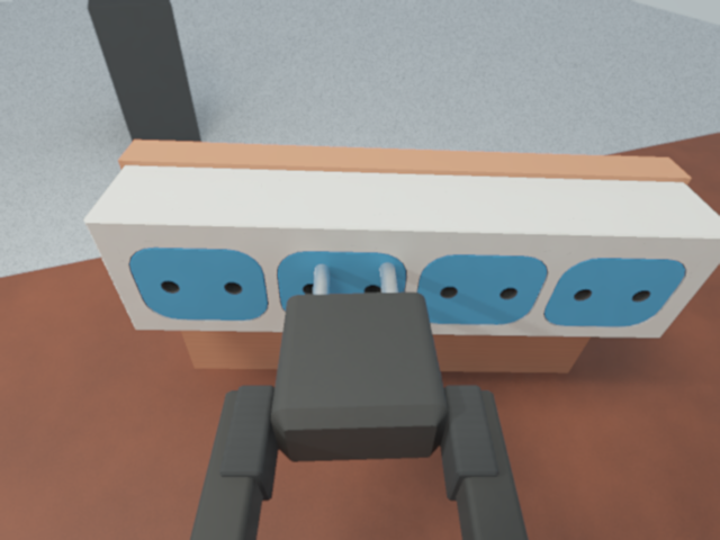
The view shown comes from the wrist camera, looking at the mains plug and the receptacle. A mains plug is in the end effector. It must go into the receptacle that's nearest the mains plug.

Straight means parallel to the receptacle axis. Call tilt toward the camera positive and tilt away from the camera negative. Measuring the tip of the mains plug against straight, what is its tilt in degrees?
-2°

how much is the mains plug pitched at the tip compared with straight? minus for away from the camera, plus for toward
-2°

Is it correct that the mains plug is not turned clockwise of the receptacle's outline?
Yes

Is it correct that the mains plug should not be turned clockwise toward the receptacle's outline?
No

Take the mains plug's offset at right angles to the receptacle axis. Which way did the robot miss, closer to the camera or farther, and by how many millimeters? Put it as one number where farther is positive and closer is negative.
-10 mm

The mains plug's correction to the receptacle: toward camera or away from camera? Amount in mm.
Away from camera, 10 mm.

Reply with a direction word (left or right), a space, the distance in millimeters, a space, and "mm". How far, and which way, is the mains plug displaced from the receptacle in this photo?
right 4 mm
